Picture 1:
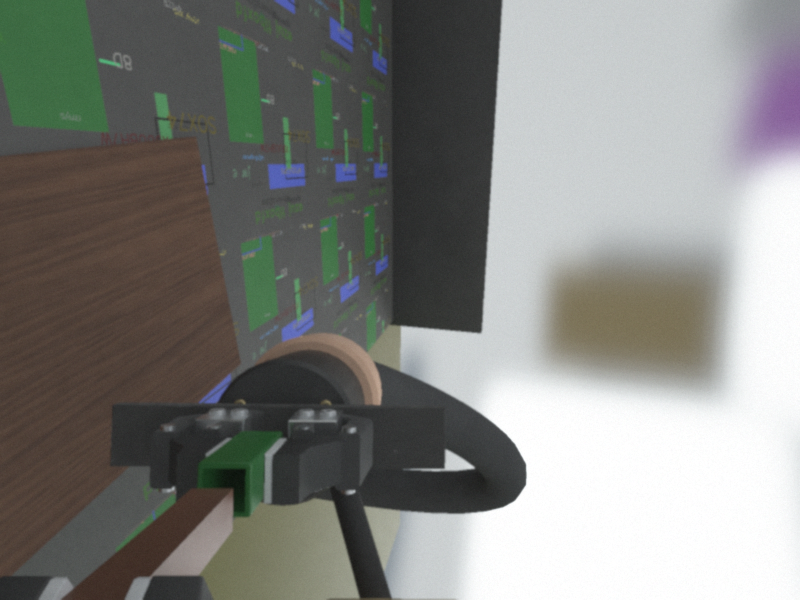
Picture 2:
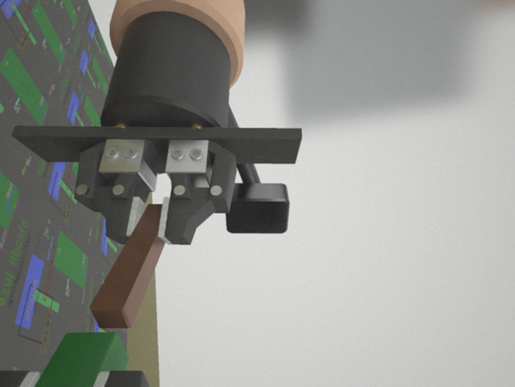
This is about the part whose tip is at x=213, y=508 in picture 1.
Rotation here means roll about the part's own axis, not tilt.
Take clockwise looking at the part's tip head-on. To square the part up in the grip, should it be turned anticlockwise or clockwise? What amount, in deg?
0 degrees
